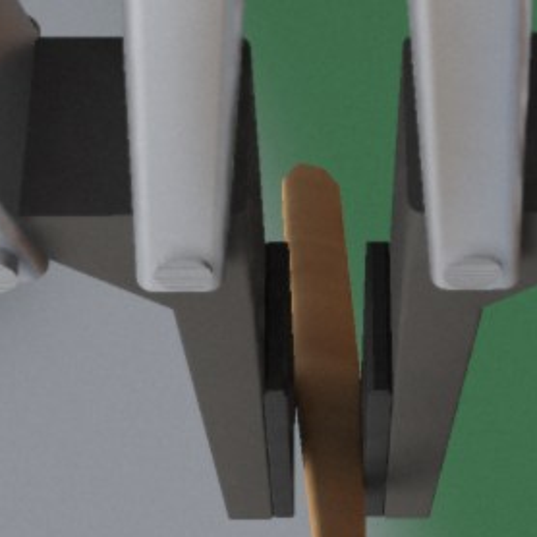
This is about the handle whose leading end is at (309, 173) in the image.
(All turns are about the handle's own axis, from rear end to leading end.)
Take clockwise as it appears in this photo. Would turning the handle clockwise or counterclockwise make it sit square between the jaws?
Counterclockwise
